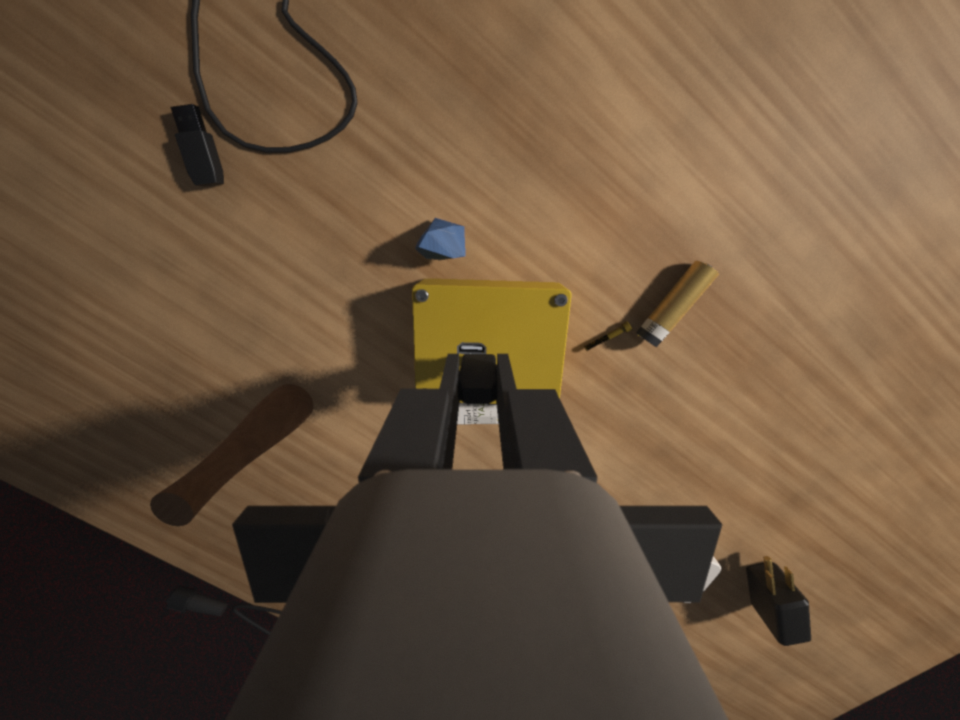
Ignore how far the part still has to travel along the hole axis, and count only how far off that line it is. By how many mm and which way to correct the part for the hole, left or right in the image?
4.6 mm left
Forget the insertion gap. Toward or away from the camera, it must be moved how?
Toward the camera
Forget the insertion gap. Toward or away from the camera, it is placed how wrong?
Too far away from the camera
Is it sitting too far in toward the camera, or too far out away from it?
Too far out away from it
